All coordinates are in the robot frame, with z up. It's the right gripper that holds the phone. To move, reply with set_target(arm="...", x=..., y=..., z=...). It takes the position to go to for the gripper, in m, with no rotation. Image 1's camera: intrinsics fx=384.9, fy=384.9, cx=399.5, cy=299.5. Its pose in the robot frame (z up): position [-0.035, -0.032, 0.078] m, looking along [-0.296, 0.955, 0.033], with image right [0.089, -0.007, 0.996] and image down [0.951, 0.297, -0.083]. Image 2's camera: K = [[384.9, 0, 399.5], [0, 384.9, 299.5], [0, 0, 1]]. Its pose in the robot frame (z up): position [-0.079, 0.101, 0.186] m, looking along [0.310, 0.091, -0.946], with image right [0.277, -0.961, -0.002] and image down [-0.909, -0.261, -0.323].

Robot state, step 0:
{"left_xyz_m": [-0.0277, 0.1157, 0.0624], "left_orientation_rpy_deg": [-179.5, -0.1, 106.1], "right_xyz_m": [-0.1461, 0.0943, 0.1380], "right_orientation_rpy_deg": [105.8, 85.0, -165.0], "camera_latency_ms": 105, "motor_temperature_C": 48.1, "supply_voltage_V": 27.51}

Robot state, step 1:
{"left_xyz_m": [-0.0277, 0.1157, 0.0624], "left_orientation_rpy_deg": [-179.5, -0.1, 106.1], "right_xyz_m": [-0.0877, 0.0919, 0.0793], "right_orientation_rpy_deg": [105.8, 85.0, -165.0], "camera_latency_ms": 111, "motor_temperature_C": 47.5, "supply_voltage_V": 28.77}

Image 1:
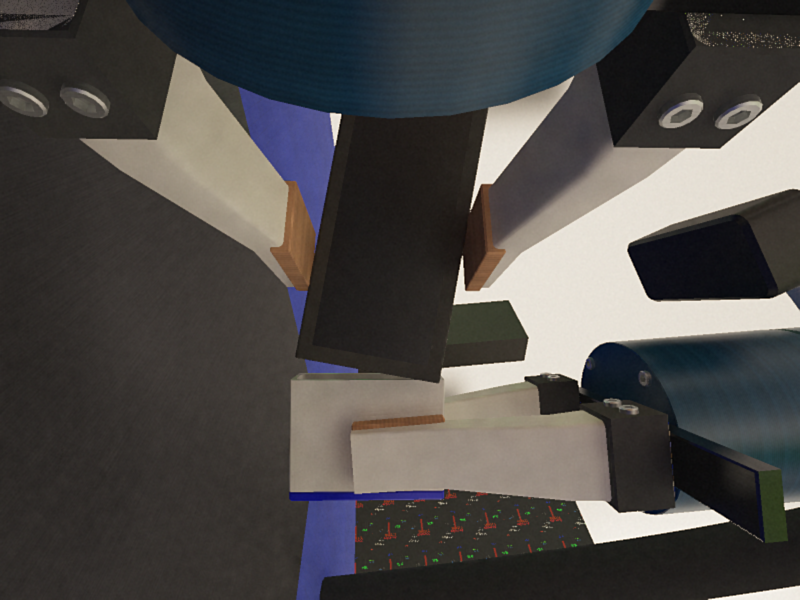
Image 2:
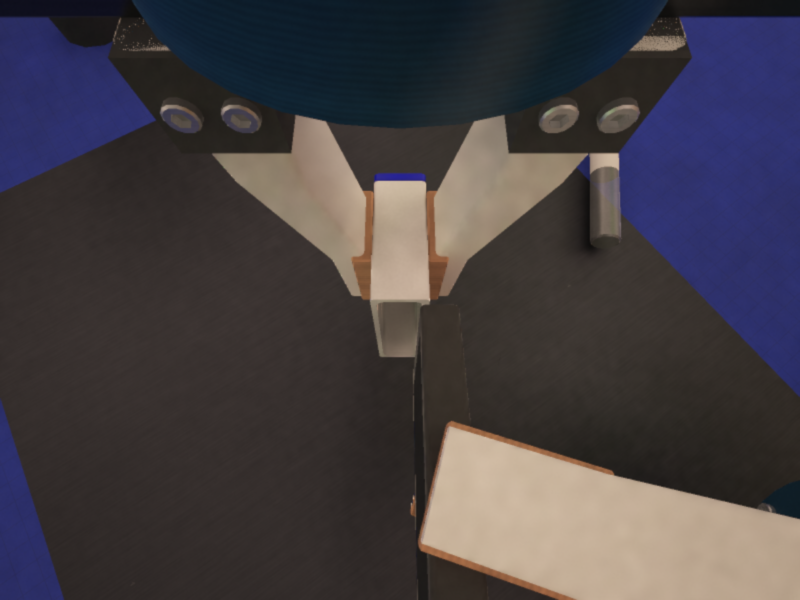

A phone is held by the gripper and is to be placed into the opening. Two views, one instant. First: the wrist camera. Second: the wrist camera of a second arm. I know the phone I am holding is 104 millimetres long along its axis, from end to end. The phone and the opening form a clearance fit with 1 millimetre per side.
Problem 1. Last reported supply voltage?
28.77 V
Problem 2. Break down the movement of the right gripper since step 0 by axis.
[0.0584, -0.0024, -0.0587]
